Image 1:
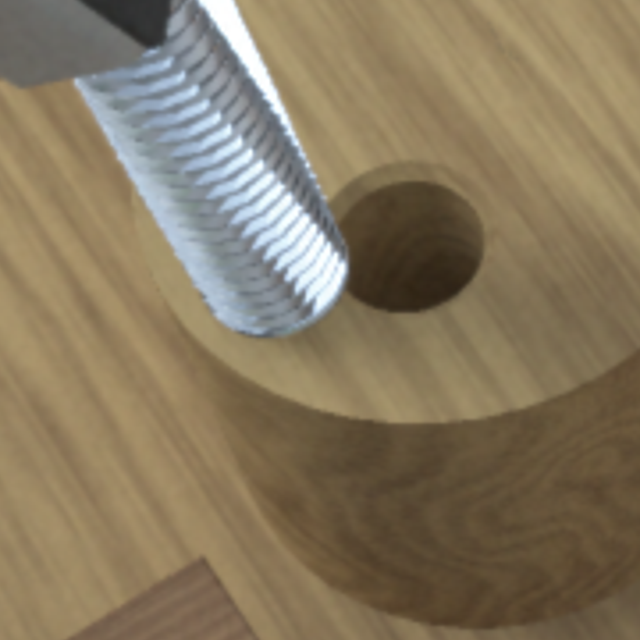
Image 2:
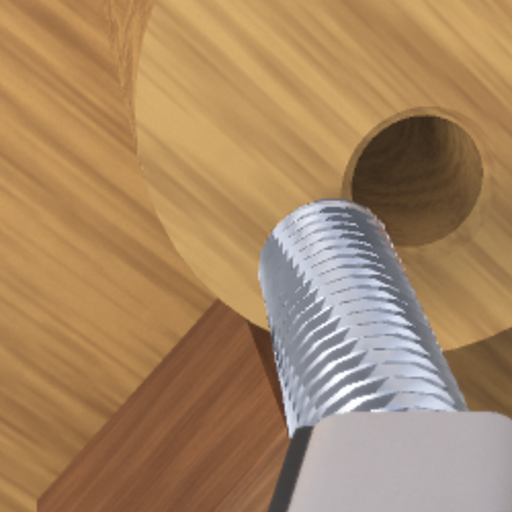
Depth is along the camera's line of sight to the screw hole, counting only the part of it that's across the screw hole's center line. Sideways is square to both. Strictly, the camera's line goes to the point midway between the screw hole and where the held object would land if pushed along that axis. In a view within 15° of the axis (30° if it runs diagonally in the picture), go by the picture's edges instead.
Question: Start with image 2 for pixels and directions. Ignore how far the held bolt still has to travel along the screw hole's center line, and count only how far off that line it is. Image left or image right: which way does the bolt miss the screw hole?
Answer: Image left
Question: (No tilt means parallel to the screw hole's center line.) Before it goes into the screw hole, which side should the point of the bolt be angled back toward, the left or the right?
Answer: It should be angled back toward the left.
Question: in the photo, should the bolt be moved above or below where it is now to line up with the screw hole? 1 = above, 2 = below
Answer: 1
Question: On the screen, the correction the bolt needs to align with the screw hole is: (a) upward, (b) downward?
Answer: (a) upward
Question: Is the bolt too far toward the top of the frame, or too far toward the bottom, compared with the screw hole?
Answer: Too far toward the bottom
